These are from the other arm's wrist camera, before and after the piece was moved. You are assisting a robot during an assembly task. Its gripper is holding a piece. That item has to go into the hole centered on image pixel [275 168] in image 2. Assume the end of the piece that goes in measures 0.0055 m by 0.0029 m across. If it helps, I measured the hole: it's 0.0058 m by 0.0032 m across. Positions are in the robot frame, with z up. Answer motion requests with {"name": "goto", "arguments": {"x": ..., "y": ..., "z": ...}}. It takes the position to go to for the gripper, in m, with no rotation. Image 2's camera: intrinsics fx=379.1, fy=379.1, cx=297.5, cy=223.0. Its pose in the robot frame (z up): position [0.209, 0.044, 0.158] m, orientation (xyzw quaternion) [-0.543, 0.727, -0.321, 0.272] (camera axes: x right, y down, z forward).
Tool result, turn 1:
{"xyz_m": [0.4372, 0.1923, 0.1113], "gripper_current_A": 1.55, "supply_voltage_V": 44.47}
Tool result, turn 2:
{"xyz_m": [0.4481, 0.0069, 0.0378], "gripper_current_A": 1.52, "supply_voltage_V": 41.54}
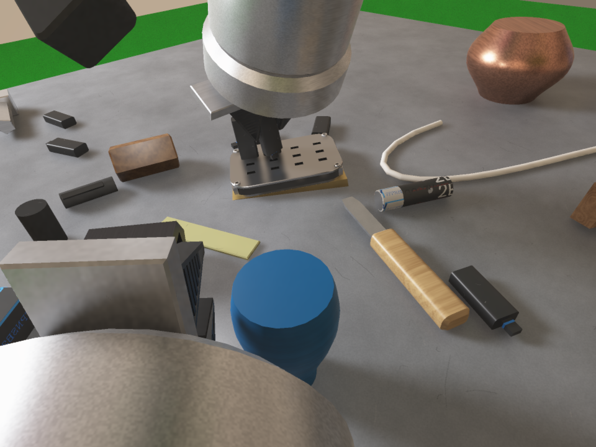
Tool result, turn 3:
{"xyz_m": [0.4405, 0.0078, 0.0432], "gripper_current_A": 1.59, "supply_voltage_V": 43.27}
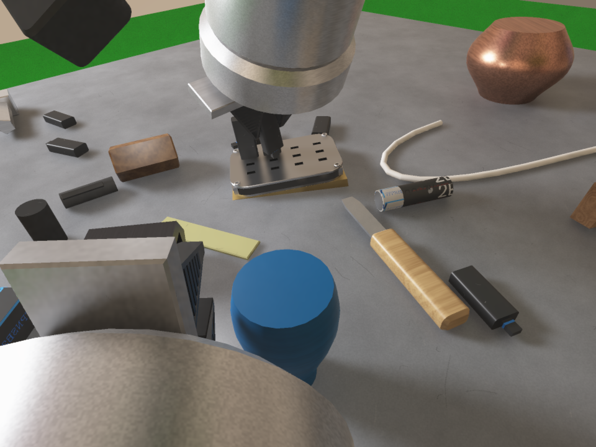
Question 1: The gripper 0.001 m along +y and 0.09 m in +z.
{"name": "goto", "arguments": {"x": 0.4405, "y": 0.0088, "z": 0.1332}}
